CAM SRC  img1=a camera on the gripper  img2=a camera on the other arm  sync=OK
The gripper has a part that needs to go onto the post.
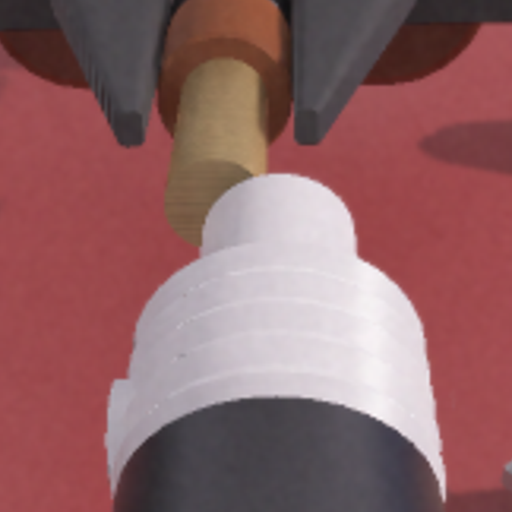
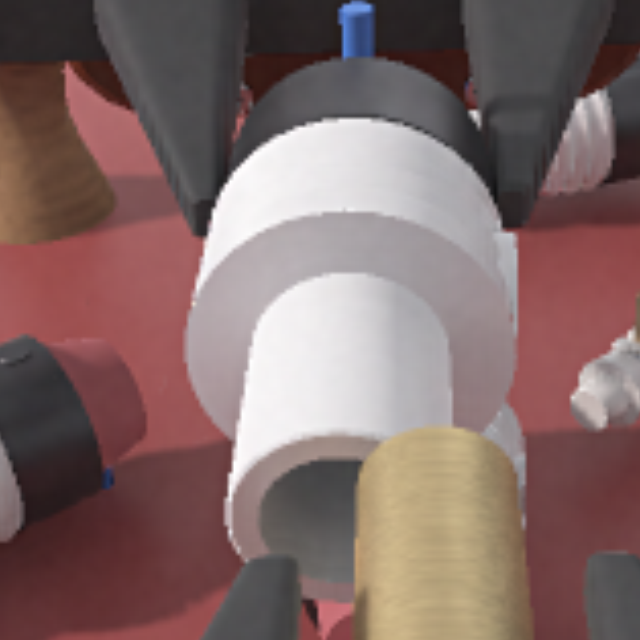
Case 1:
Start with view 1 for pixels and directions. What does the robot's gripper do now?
Tilt the part's tail end 3 degrees nearer to the camera, pivoting on its leading end. Shift the part 7.2 mm to the left and 3.6 mm nearer to the camera. Then slide it straight on.
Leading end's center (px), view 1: [278, 239]
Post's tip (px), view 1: [215, 205]
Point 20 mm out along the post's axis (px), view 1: [205, 311]
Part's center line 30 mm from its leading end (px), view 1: [277, 426]
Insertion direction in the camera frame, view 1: [0.04, -0.66, 0.75]
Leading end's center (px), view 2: [341, 522]
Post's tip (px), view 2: [437, 487]
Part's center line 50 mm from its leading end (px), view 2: [359, 198]
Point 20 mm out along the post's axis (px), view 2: [431, 321]
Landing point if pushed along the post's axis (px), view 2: [341, 528]
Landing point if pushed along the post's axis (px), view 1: [278, 236]
